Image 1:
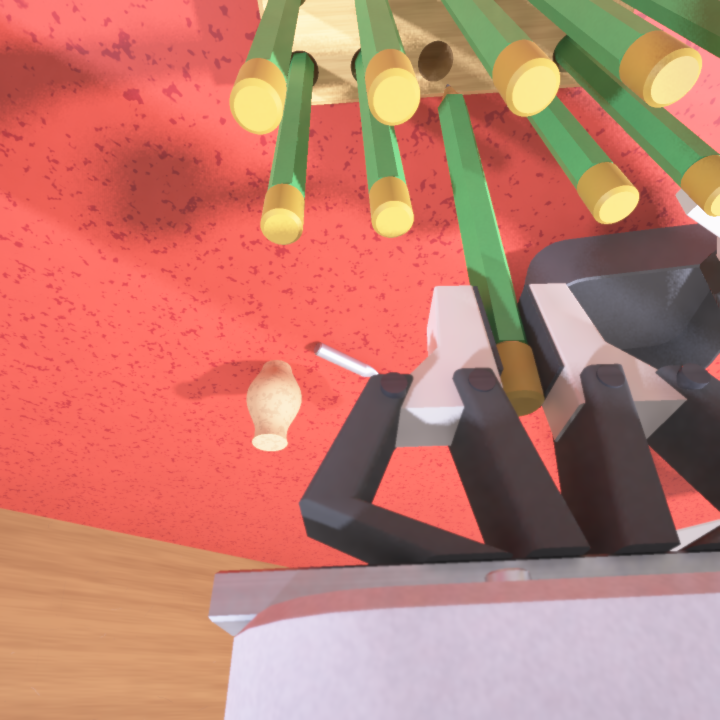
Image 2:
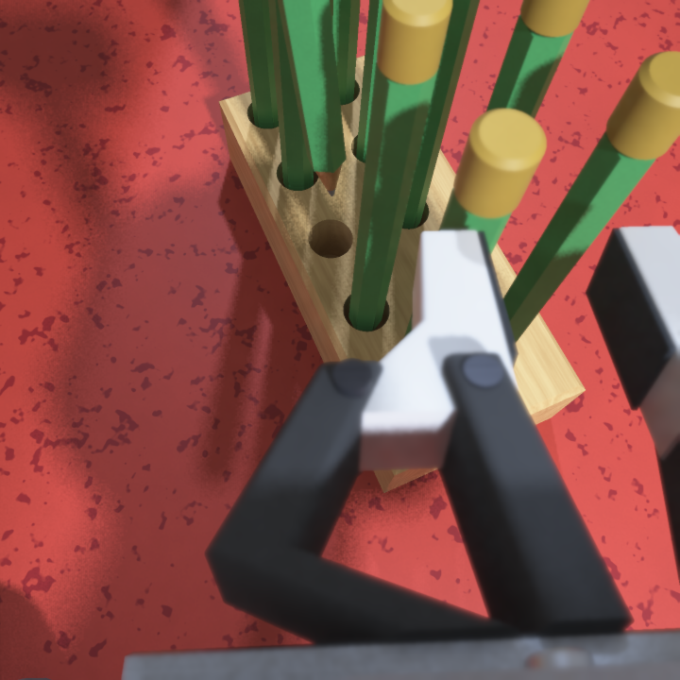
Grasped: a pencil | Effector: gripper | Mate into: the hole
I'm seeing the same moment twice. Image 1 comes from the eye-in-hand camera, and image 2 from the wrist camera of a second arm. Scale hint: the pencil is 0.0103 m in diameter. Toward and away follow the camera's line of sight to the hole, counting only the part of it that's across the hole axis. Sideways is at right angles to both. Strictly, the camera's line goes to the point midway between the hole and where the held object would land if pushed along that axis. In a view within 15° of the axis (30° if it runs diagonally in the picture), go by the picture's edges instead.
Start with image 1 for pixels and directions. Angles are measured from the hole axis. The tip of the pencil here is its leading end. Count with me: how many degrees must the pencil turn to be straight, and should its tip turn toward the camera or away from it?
3.0 degrees, away from the camera.

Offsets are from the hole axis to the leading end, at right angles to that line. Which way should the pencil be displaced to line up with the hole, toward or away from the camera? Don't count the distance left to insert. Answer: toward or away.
toward

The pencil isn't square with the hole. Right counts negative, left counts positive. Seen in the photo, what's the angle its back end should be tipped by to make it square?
-5.4°

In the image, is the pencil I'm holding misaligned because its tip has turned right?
Yes
